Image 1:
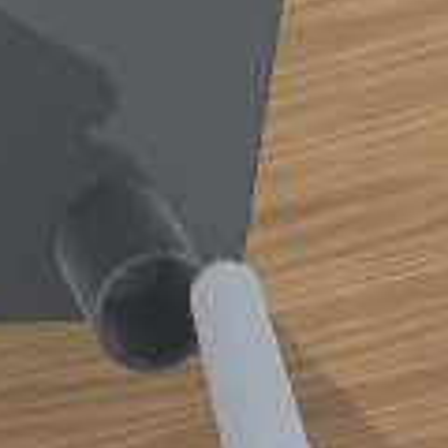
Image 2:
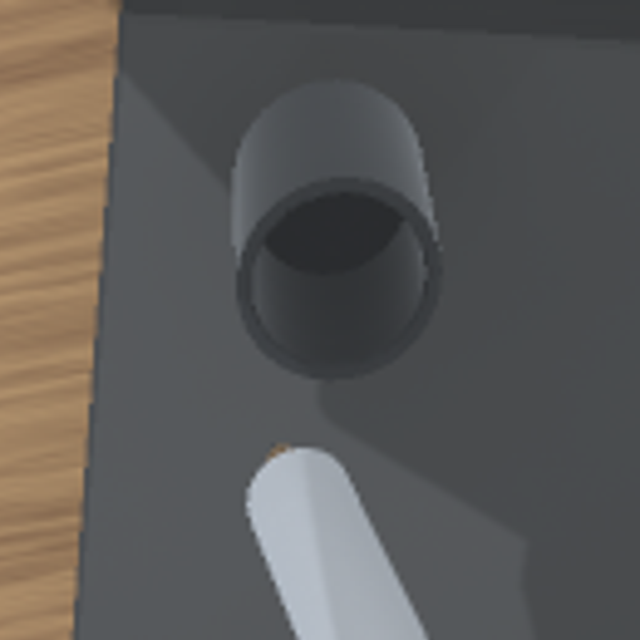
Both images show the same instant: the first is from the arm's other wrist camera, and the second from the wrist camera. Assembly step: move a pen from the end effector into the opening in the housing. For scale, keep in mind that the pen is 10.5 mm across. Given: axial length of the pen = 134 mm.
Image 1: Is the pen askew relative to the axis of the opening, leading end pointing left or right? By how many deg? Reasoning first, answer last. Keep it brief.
Leading end at [215, 258]
50 mm back along its center line: [253, 405]
If it were straight, that would be at [307, 395]
The difference has a component of 51.6 px left
At about 7.2 px/mm, that's 51.6 / 7.2 = 7.2 mm
Its tail end leans asin(7.2 / 50) = 8° that way, so its leading end points right
Answer: right, 8 degrees
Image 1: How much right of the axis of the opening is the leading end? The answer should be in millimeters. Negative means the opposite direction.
5.6
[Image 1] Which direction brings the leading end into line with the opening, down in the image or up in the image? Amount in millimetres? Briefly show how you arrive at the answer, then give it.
Leading end at [215, 258], opening at [156, 312]
Gap along the axis ≈ 11.8 mm
Pushed straight in, it lands at [197, 231]
Its miss has a component of 80.1 px up in the image
Scale that way ≈ 5.86 px/mm
Offset = 80.1 / 5.86 = 13.7 mm
Answer: down, 13.7 mm
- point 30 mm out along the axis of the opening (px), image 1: [199, 389]
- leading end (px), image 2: [276, 447]
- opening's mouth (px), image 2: [338, 281]
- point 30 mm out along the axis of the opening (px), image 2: [349, 389]
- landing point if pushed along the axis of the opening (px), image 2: [274, 404]
